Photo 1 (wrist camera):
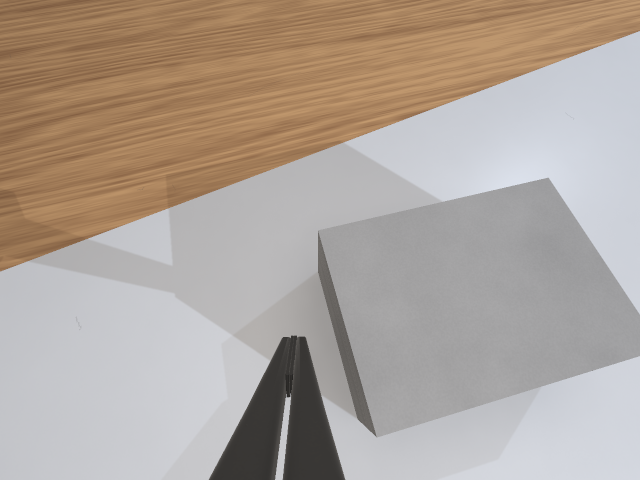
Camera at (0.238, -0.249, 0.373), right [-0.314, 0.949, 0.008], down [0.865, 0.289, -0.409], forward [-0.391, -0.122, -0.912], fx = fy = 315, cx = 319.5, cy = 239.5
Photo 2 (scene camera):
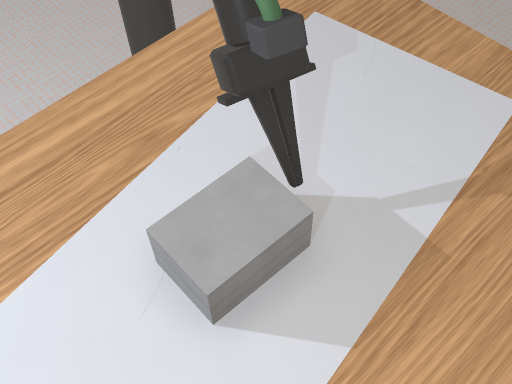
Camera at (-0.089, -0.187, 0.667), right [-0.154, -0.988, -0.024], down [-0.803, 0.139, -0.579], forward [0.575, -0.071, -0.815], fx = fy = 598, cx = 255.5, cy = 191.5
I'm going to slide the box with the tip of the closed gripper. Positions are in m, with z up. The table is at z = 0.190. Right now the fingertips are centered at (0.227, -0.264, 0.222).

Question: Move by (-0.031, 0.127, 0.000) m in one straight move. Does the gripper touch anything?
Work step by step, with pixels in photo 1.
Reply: Path of the gripper's tip: (294, 344) to (586, 370)
Height above the table: 0.032 m to 0.032 m
After 0.018 m, a finger hits the box at (360, 374).
Answer: Yes

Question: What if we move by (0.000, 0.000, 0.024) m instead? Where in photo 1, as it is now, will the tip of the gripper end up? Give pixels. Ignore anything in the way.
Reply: (290, 338)

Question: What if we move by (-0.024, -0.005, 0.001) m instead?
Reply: (301, 291)

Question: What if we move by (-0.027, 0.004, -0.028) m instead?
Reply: (320, 305)

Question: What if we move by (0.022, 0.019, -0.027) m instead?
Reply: (318, 406)
